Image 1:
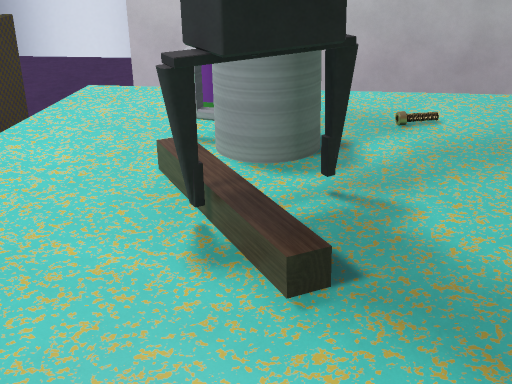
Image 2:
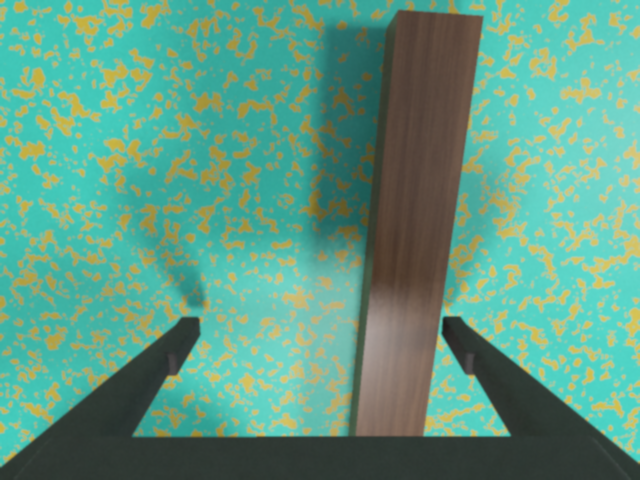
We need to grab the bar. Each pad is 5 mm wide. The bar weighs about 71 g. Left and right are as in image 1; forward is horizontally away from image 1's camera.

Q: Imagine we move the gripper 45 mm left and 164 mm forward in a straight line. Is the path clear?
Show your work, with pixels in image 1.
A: Path of the gripper's tip: [266, 188] to [211, 119]
Height above the table: 13 mm to 13 mm
After 22 mm, a finger hits the bar at [197, 176].
Answer: No.
